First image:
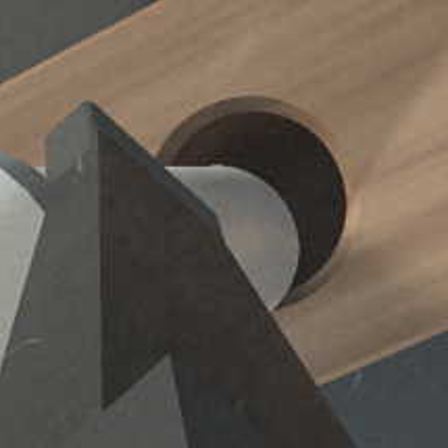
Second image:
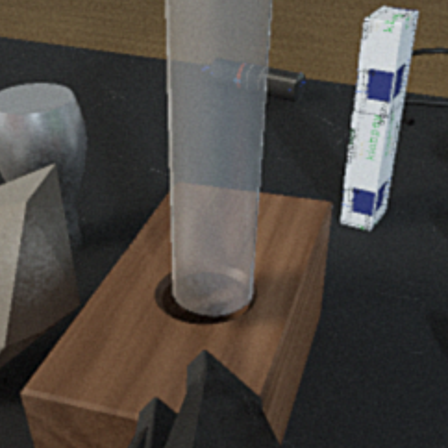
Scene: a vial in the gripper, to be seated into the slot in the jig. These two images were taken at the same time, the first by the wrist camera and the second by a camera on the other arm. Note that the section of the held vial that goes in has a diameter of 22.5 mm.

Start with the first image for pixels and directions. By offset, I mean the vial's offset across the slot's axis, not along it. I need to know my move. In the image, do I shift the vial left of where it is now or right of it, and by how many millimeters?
Right of it, 3.5 mm

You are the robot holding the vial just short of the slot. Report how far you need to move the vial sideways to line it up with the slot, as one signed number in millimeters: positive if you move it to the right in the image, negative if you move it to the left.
+3.5 mm

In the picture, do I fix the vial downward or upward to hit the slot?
Fix it upward in the picture.
